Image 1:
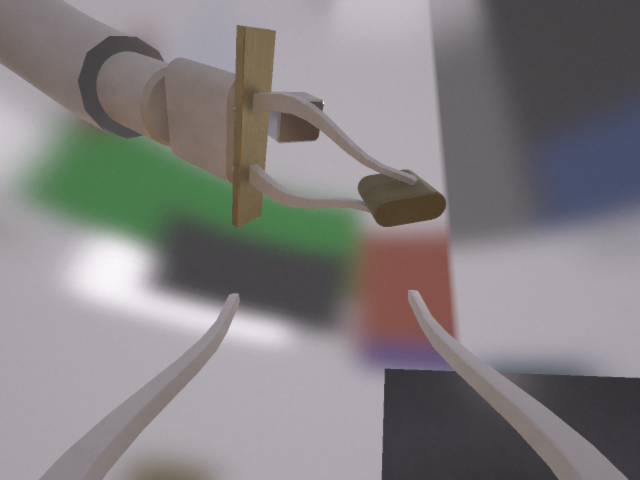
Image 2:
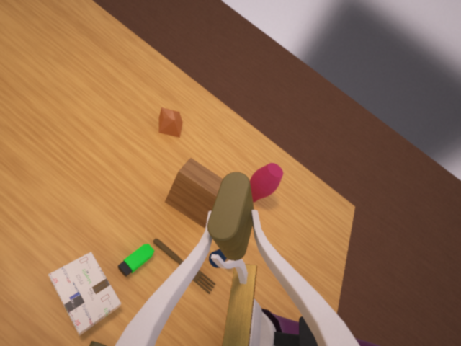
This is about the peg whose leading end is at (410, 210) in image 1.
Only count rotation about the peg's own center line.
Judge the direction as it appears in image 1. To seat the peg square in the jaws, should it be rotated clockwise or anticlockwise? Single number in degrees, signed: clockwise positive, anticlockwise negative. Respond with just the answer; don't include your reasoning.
17
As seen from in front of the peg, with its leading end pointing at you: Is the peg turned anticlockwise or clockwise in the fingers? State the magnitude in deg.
Anticlockwise, 17 degrees
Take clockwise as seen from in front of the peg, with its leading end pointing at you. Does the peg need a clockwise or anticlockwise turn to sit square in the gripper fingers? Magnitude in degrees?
Clockwise, 17 degrees
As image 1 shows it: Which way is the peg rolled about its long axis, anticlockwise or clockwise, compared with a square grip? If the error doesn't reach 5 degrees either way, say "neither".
Anticlockwise
